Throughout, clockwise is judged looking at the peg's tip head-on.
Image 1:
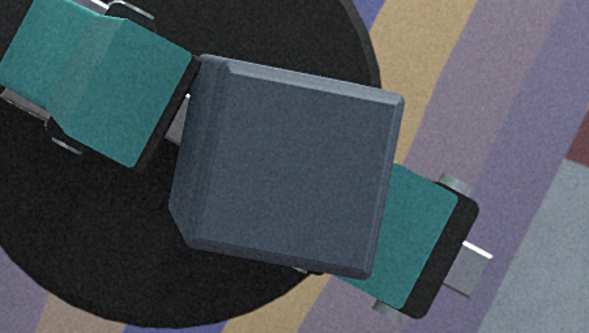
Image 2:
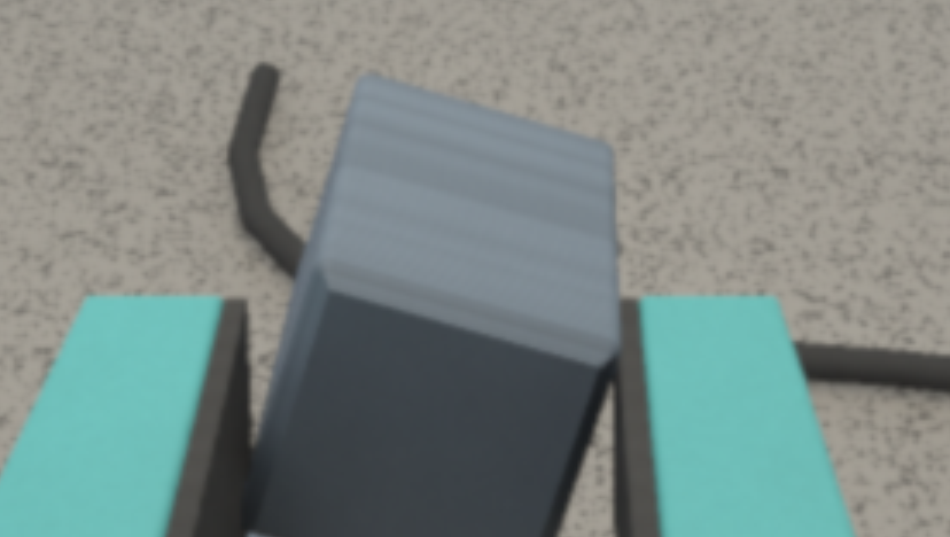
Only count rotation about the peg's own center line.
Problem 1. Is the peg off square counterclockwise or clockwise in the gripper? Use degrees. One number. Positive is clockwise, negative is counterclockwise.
-17
